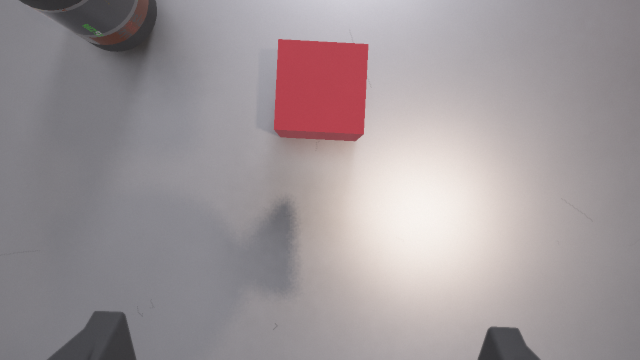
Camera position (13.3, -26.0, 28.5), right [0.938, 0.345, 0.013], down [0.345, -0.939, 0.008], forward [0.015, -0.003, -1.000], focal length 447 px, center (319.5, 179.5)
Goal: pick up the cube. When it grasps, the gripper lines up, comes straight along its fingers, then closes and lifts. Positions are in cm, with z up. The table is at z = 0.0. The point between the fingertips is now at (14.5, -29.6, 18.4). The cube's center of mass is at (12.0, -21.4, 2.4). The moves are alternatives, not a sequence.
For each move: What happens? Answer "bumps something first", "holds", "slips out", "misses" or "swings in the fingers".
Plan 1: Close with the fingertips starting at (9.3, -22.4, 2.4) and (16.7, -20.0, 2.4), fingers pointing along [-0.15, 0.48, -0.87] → holds
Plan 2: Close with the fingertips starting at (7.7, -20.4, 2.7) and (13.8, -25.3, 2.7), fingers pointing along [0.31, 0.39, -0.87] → slips out
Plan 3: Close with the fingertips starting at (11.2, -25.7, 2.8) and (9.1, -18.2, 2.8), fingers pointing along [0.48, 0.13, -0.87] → holds
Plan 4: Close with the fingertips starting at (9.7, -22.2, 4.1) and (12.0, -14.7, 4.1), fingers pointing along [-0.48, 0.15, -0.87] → bumps something first
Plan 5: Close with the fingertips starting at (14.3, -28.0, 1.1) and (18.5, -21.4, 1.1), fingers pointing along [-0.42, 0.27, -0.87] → misses
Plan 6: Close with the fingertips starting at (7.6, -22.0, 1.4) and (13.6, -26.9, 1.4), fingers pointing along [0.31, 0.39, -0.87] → slips out
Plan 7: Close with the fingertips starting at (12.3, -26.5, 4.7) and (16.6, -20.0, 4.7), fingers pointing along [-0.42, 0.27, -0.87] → slips out
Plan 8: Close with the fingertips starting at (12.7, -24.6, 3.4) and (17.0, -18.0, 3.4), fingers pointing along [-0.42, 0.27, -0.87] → slips out
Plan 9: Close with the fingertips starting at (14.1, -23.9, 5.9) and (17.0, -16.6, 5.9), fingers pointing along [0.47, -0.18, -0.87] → misses
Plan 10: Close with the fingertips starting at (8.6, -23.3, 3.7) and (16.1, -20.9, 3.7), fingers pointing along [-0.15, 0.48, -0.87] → holds
